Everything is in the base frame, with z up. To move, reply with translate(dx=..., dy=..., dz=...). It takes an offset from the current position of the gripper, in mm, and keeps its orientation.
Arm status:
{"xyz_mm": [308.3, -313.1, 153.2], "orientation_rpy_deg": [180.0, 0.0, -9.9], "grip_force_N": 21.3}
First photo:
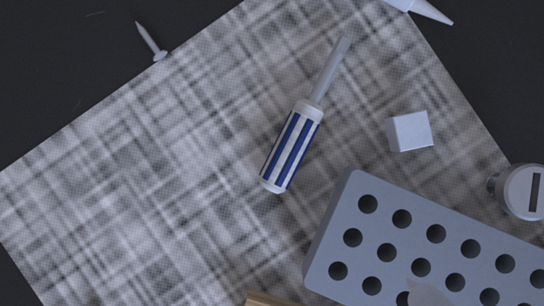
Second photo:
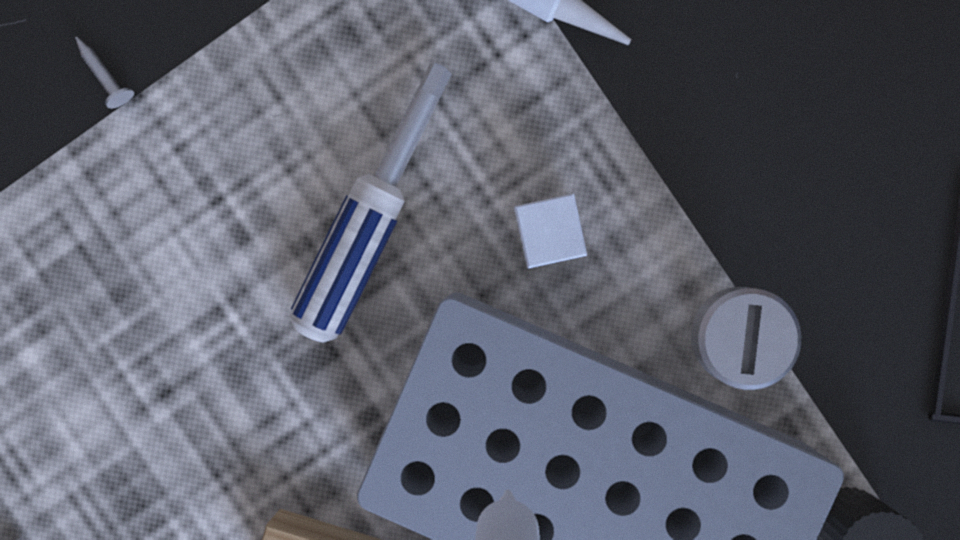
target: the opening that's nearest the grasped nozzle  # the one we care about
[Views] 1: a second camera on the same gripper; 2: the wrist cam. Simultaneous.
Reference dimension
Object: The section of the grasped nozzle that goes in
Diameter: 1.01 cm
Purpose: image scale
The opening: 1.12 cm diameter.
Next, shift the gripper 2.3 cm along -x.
translate(dx=-23.0, dy=0.0, dz=0.0)
